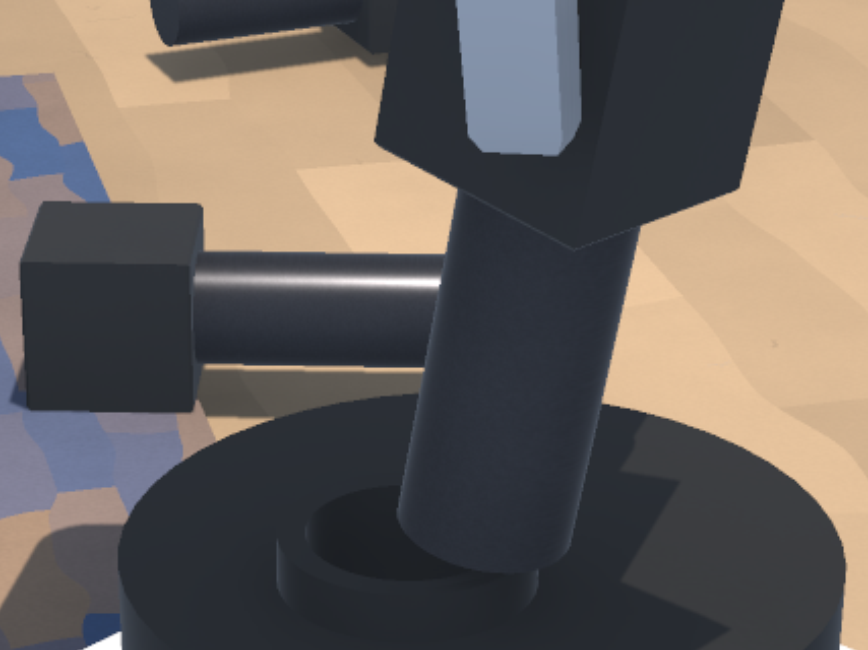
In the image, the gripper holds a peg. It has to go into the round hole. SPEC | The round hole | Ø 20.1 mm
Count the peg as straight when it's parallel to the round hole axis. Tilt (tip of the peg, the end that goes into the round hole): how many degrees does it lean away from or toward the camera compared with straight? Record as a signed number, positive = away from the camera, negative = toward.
4°
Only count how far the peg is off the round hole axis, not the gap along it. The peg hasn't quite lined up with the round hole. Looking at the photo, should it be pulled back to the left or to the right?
It should be pulled back to the left.
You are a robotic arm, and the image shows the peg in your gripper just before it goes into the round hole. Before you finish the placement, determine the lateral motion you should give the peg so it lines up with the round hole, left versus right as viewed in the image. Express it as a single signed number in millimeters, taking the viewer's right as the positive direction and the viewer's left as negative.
-7.4 mm
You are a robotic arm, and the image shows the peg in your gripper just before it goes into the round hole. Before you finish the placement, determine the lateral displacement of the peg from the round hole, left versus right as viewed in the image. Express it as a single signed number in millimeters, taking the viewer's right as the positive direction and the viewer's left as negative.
+7.4 mm
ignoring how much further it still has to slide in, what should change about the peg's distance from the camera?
make it farther
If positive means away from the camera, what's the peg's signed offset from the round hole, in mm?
-3.0 mm
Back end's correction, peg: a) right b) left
b
